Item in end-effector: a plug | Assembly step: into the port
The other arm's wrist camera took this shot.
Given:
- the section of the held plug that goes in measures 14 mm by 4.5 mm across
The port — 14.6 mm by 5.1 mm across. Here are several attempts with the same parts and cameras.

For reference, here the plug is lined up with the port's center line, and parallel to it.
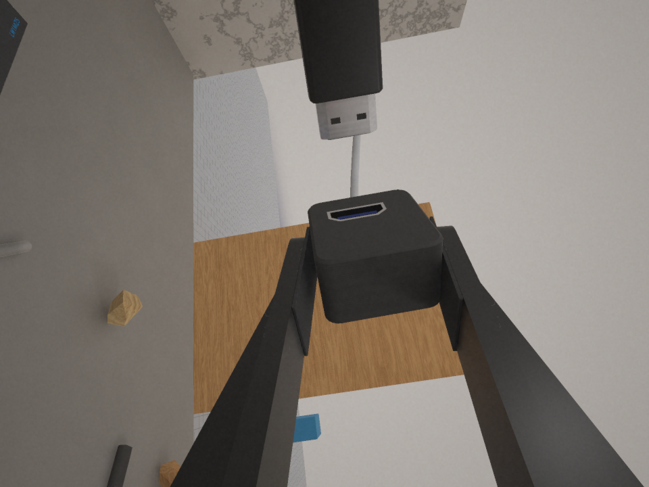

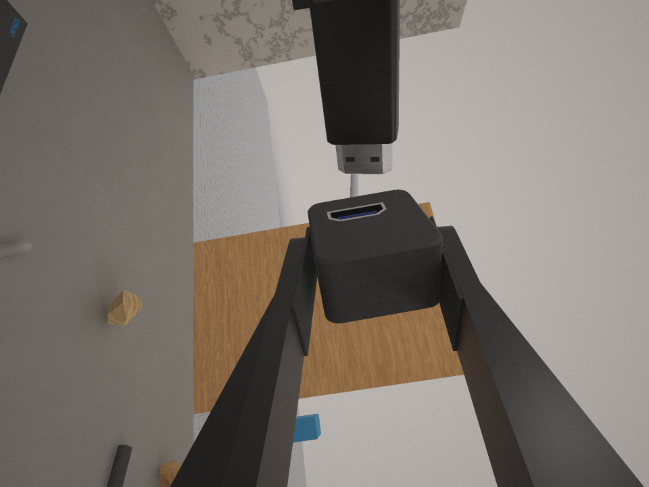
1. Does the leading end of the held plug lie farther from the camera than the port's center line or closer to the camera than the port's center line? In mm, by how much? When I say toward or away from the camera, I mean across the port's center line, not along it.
0.5 mm farther

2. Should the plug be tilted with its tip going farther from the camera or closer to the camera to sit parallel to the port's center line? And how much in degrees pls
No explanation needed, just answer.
9° closer

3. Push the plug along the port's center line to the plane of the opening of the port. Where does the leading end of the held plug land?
[368, 210]

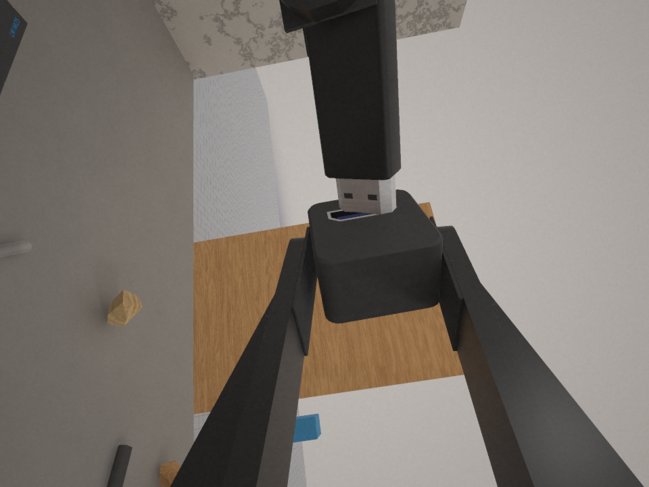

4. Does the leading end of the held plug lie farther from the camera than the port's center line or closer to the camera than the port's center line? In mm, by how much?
10.4 mm closer

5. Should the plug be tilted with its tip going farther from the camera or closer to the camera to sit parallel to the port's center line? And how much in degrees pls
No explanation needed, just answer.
5° farther

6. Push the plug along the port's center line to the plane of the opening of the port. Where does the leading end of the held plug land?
[367, 230]

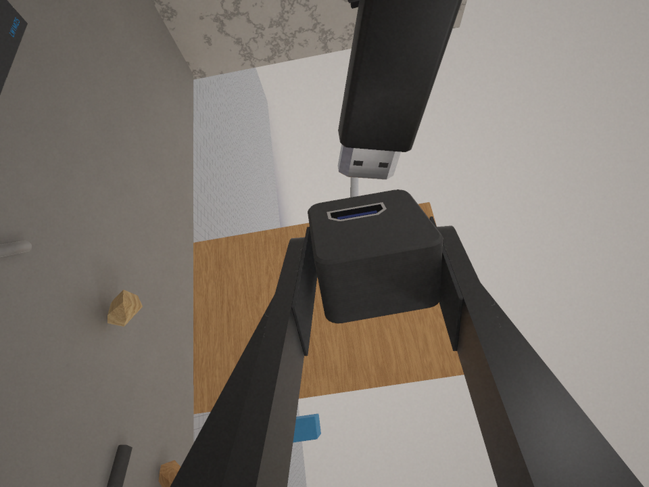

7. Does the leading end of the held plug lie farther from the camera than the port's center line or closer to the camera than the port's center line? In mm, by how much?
3.4 mm closer

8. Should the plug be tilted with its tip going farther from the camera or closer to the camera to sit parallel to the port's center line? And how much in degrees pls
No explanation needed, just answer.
13° closer

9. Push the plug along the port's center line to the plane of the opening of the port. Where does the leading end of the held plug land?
[369, 217]
